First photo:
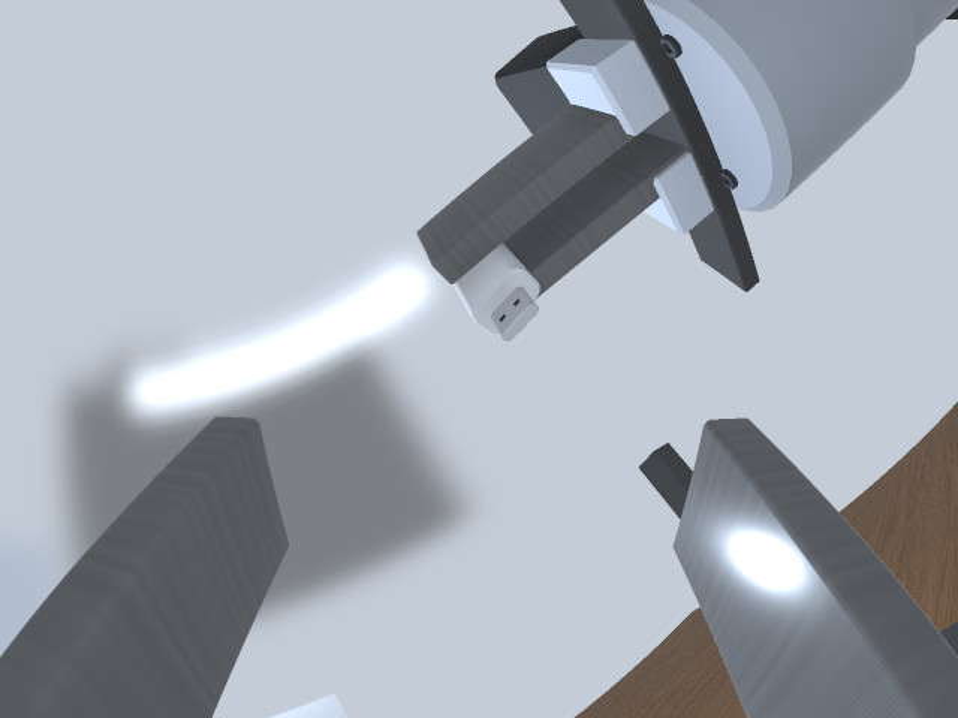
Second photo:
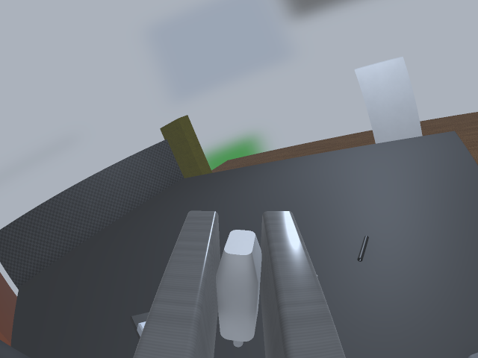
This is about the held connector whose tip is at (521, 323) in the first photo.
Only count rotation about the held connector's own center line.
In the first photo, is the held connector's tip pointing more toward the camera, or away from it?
toward
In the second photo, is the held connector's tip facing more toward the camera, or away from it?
away
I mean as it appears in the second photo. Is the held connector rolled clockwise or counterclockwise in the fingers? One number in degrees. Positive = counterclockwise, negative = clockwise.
-9.0
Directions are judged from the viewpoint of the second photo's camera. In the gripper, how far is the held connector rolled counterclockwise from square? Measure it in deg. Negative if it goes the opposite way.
-9.0
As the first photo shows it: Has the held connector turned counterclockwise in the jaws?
yes
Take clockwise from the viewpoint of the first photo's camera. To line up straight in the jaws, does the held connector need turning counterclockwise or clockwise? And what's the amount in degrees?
9.0° clockwise
